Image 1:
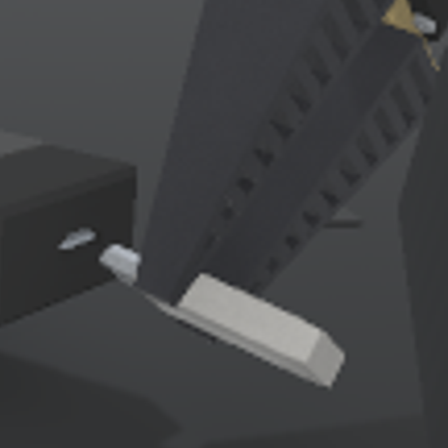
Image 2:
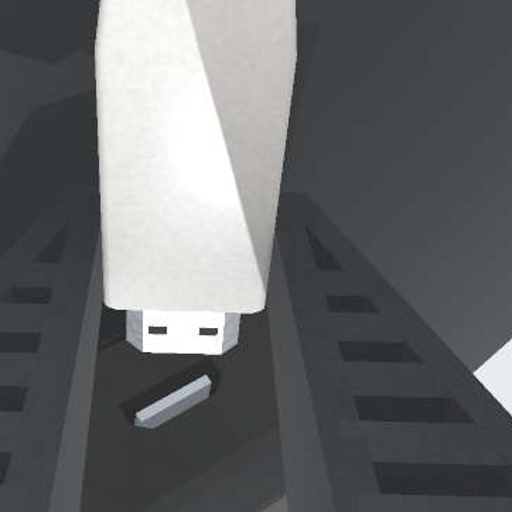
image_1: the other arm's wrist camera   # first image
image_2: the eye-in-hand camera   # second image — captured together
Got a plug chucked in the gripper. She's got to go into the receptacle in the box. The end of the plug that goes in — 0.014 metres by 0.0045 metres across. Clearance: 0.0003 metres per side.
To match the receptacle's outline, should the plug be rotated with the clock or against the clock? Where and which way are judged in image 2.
against

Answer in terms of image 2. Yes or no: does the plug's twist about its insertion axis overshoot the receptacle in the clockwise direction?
Yes

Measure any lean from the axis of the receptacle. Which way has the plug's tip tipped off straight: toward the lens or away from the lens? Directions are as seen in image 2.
Toward the lens, by 8°.

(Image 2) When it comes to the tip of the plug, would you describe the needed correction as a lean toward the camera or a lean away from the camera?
Away

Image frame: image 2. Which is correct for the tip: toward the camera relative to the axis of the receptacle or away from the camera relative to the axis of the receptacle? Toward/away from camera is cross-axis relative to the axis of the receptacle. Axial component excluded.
Away

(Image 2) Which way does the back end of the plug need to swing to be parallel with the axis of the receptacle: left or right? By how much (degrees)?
Right, 5°

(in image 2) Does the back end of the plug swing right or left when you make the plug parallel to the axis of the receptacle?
Right
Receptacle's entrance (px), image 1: (81, 241)
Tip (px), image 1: (118, 262)
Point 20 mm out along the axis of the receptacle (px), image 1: (166, 263)
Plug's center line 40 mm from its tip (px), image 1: (288, 342)
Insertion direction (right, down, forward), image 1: [-0.87, -0.20, 0.45]
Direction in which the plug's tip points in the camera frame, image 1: [-0.83, -0.36, 0.43]
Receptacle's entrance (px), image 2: (175, 394)
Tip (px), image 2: (181, 340)
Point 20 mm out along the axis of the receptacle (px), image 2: (190, 307)
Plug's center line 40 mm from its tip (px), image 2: (194, 61)
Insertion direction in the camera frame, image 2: [-0.09, 0.75, 0.66]
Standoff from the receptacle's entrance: 9.6 mm
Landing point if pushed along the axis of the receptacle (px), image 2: (175, 379)
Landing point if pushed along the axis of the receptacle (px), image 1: (77, 251)

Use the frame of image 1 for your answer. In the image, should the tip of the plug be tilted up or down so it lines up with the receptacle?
down

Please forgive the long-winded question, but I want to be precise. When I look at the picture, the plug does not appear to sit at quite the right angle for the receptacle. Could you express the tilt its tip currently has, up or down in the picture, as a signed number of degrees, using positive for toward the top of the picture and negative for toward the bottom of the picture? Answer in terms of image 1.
+9°
